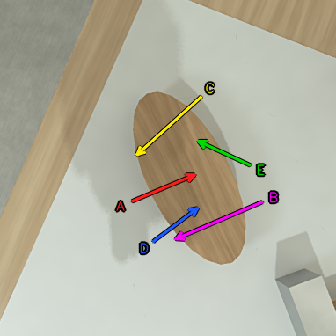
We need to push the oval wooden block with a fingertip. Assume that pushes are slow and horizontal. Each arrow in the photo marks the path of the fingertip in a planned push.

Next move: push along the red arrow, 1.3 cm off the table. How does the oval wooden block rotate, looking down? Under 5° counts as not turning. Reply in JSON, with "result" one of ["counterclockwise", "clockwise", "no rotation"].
{"result": "no rotation"}

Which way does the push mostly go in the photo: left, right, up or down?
right

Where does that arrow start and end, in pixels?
From [132, 201] to [194, 175]
